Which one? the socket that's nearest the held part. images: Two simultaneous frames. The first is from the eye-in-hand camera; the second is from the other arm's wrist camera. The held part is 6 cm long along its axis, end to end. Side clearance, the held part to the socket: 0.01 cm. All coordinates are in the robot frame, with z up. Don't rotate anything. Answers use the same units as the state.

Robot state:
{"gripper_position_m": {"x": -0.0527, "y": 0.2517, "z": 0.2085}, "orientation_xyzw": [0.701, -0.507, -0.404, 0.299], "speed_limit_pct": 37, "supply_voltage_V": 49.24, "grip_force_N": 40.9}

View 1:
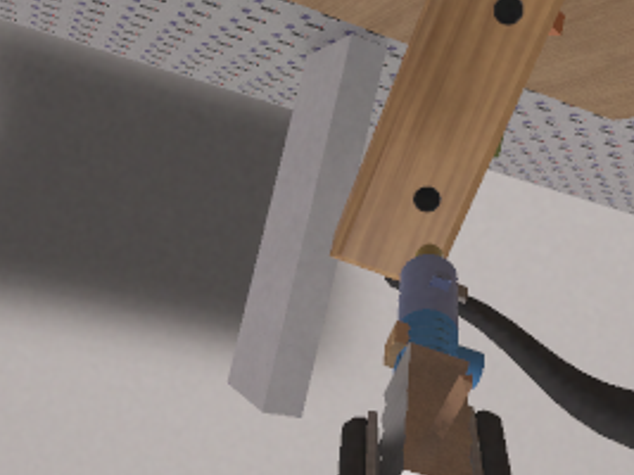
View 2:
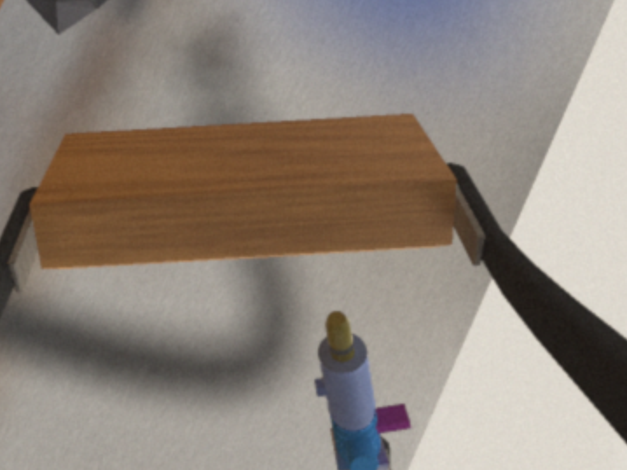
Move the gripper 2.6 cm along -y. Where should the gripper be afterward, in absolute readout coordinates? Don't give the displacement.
{"x": -0.0527, "y": 0.2257, "z": 0.2085}
